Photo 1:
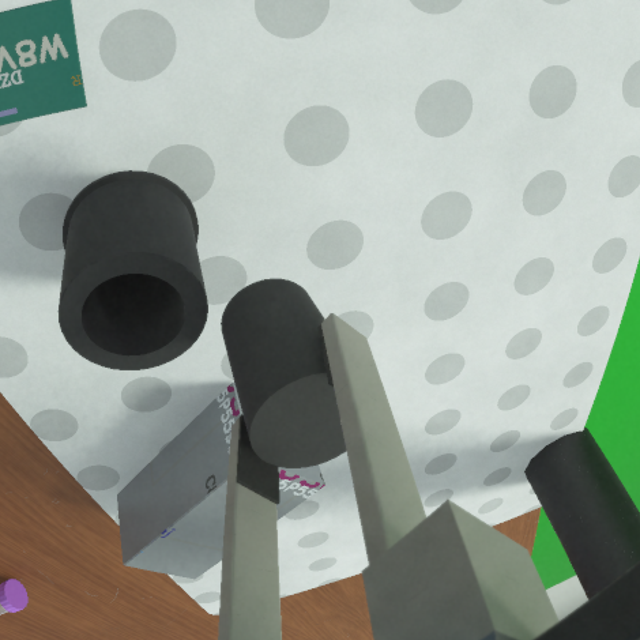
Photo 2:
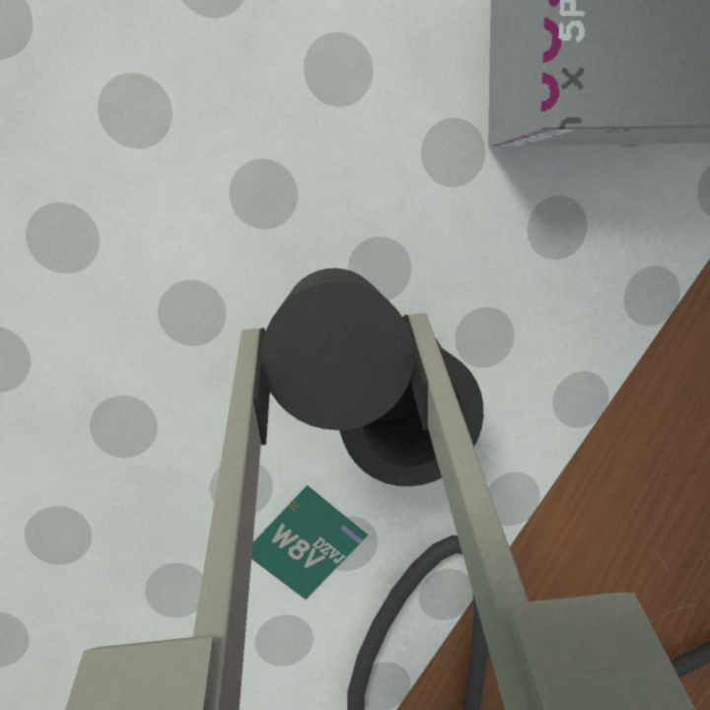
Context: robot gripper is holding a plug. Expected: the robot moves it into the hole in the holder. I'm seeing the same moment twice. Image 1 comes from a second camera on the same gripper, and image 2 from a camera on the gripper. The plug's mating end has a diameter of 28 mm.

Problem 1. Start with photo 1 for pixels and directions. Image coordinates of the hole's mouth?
(133, 316)

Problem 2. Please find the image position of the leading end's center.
(267, 319)

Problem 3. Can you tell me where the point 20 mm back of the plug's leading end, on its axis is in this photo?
(288, 365)

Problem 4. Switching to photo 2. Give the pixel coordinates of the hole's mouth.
(413, 418)

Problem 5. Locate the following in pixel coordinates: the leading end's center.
(334, 319)

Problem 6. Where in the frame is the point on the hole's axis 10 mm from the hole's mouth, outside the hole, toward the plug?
(422, 429)

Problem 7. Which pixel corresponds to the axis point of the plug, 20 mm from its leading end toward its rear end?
(335, 335)

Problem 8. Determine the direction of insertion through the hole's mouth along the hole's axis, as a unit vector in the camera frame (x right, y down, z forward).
[-0.14, -0.21, 0.97]

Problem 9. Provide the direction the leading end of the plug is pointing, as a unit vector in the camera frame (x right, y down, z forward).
[-0.05, -0.24, 0.97]

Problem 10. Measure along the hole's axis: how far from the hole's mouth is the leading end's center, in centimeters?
0.41 cm

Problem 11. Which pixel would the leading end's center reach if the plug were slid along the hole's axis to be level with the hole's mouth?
(332, 316)

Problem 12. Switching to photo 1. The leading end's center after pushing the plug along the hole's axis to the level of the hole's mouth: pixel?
(264, 310)

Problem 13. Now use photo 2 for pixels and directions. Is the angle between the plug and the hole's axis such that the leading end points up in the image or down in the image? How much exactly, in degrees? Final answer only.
2° up

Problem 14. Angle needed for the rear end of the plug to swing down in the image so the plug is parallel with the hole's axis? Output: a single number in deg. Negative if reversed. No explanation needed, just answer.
-2

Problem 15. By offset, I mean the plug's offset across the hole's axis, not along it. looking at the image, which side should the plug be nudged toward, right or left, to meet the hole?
right

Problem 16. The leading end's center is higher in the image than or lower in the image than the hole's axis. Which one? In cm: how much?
2.88 cm higher

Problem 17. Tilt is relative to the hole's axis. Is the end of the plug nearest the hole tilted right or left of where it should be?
right
